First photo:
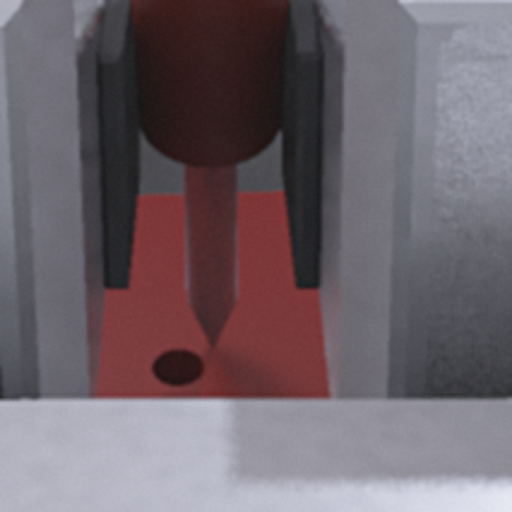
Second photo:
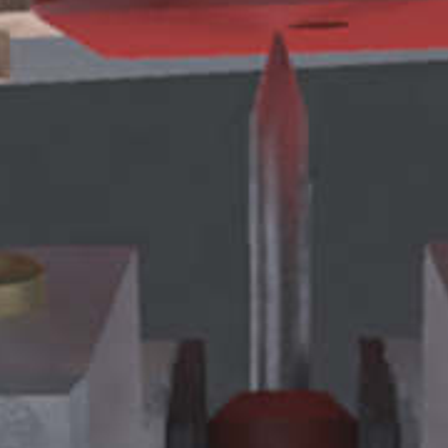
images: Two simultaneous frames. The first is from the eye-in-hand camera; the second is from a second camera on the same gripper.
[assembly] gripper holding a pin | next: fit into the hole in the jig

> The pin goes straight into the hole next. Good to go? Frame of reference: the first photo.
No. Swing the pin's back end 11.9° farther from the camera, pivoting on its tip. Shift the pin 3.0 mm left and 2.4 mm closer to the camera. Then push it straight in.
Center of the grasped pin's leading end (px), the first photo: (212, 343)
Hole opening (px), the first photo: (178, 367)
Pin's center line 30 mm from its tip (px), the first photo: (210, 87)
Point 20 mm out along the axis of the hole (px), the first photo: (168, 168)
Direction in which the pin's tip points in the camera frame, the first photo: [0.02, 0.77, 0.64]
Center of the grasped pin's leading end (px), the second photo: (278, 33)
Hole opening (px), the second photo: (320, 25)
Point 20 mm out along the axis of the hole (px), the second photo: (327, 315)
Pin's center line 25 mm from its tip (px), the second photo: (281, 387)
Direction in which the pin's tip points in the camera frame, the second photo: [-0.01, -1.00, 0.09]
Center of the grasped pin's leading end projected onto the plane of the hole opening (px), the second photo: (278, 30)
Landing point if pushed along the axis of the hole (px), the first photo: (212, 345)
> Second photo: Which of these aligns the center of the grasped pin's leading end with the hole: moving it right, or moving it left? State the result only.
Right
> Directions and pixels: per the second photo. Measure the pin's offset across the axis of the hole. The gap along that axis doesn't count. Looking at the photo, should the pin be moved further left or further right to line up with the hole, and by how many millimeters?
Further right, 2.9 mm
